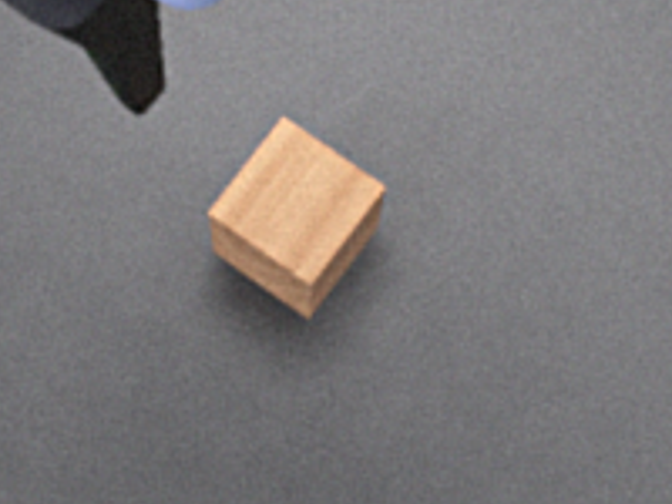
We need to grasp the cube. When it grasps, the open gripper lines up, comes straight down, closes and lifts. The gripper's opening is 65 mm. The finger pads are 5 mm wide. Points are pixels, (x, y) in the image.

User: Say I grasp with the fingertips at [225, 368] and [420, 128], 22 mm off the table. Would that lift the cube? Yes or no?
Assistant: Yes
